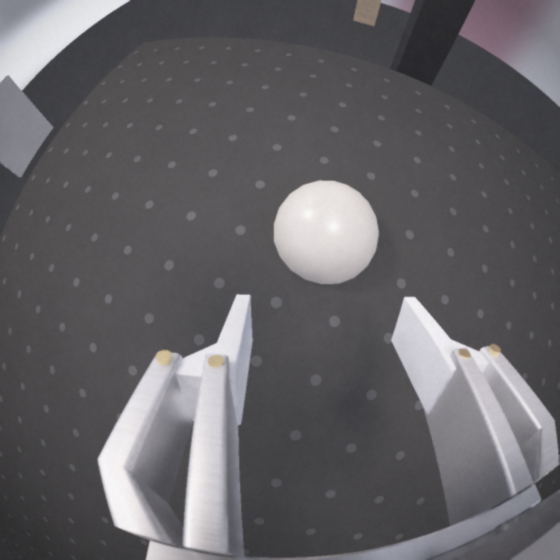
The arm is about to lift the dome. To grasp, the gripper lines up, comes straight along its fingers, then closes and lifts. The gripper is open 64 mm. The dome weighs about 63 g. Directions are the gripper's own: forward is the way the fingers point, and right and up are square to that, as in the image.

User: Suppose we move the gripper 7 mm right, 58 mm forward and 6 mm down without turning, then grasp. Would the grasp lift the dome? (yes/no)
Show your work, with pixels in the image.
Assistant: Open fingertips: [272, 271] and [372, 274]
Their height above the table: 13 mm
Way in: clear.
The fingers overlap it by 6 mm from their tips.
They meet a corner or a slope.
That's too steep for friction to hold.
Answer: no

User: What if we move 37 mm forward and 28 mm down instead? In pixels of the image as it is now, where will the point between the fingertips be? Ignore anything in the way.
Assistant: [313, 322]

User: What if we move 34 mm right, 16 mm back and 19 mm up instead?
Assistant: [430, 304]

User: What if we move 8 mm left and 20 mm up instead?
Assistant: [314, 277]
